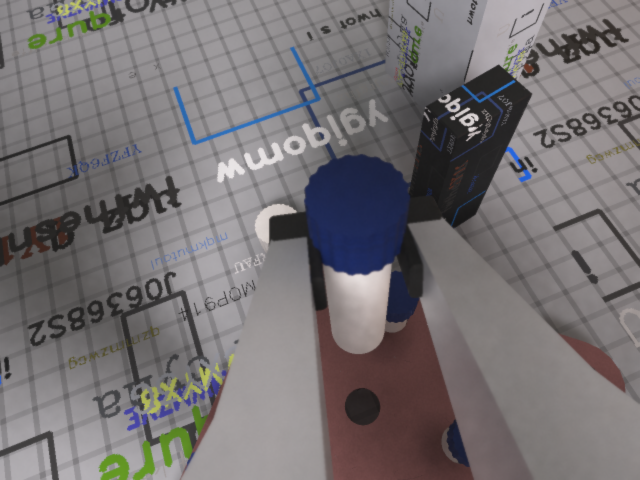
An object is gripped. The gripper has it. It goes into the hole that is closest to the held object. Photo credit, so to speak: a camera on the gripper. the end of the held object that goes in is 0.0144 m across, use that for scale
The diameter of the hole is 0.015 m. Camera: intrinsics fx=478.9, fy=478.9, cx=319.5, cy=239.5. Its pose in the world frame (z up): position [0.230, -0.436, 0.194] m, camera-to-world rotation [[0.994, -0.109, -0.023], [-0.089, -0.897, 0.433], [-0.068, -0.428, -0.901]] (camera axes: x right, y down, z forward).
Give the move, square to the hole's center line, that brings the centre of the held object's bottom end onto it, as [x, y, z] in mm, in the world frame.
[0.9, -10.9, 0.0]
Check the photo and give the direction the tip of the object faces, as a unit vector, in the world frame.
[-0.01, -0.13, -0.99]
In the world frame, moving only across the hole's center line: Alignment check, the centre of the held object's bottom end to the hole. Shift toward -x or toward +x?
+x
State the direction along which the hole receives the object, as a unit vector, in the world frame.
[0.00, 0.00, -1.00]
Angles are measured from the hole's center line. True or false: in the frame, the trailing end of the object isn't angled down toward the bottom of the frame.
True
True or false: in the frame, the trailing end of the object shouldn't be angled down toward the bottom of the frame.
False
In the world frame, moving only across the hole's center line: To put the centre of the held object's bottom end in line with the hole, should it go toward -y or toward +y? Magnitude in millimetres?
11 mm -y
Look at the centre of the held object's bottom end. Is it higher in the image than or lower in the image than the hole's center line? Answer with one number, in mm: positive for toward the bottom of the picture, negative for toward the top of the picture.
-11
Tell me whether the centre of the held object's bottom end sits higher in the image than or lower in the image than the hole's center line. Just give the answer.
higher
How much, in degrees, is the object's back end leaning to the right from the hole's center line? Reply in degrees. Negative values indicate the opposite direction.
0
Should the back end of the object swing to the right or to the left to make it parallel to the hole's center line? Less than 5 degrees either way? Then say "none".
none
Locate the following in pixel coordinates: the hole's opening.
(362, 406)
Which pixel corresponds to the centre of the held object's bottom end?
(357, 329)
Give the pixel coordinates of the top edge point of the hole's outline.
(361, 388)
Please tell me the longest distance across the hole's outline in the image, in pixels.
37
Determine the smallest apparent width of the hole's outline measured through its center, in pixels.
35
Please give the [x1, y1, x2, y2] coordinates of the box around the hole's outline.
[344, 388, 380, 425]
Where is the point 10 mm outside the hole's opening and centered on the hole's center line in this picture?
(362, 403)
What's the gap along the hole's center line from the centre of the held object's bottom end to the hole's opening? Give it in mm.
Unclear when looking along the axis: about 72 to 95 mm. A look from the side would help.
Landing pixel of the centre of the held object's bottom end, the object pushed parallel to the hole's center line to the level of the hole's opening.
(357, 380)
